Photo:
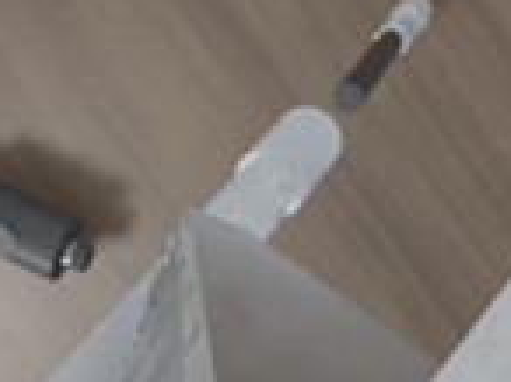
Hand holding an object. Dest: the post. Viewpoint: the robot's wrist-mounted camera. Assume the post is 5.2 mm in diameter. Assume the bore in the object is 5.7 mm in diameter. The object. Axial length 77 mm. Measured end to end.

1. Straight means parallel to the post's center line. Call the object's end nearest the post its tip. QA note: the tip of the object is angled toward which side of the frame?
Right

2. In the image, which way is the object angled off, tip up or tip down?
Tip up

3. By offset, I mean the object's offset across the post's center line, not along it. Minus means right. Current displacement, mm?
1.3 mm
